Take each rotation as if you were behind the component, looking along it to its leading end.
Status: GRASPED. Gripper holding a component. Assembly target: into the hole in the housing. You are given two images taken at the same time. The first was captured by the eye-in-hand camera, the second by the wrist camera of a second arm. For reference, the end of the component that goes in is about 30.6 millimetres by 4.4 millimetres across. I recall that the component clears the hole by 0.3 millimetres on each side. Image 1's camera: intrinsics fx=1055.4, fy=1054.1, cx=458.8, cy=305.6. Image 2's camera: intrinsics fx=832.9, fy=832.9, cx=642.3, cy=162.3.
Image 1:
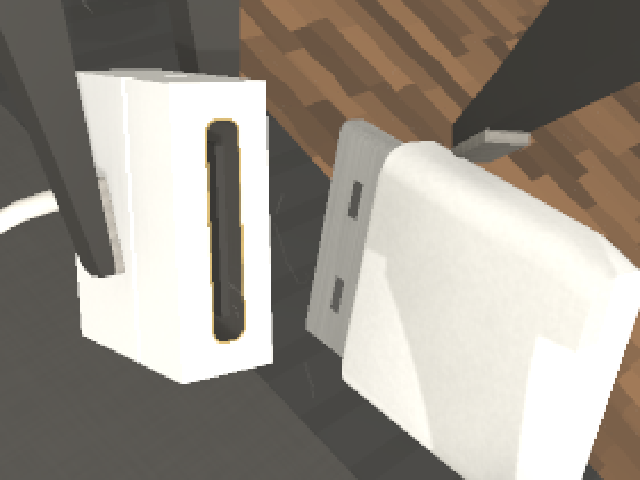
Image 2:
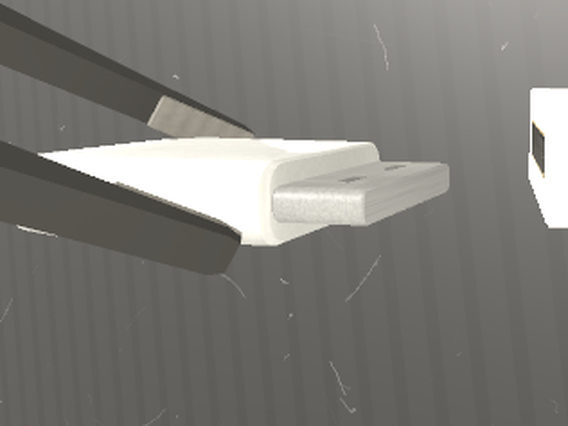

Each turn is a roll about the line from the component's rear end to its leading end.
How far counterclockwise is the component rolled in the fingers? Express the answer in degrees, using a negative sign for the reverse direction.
+12.8
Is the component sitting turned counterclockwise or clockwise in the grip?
counterclockwise
